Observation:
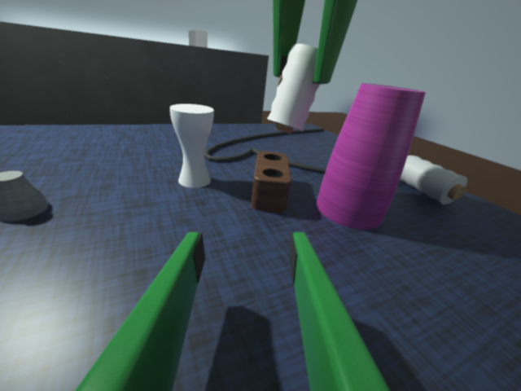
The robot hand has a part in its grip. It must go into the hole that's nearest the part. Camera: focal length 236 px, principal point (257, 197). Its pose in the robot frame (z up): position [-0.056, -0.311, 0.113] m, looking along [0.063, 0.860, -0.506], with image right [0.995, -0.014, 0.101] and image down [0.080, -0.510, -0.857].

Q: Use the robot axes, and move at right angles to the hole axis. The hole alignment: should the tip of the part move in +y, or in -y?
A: +y

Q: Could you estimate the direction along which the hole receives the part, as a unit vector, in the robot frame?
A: [0.00, 0.00, -1.00]

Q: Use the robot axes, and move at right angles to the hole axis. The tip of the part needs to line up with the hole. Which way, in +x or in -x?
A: -x

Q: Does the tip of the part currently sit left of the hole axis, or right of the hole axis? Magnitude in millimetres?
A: Right, 5.9 mm

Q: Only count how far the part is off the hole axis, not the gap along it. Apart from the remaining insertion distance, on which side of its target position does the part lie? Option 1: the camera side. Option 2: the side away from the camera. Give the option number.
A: 1

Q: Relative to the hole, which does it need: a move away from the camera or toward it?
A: away

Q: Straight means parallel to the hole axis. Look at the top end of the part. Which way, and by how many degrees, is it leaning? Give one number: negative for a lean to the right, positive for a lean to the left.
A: -11°

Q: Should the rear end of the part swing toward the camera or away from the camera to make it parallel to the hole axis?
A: Toward

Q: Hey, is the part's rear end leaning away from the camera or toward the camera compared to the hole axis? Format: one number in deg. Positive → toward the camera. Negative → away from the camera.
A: -14

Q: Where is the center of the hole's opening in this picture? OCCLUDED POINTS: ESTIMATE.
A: (272, 157)

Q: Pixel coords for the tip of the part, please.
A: (282, 131)

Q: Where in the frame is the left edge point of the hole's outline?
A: (263, 155)

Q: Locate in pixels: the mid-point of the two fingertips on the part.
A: (300, 80)

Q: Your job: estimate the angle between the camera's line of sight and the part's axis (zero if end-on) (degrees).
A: 90 degrees

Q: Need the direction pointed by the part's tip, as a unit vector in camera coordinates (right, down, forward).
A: [-0.31, 0.90, 0.29]

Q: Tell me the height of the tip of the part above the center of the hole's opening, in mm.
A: 29.0 mm

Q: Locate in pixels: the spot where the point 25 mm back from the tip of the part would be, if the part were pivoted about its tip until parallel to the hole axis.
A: (287, 102)

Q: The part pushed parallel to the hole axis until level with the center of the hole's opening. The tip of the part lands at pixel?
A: (278, 161)
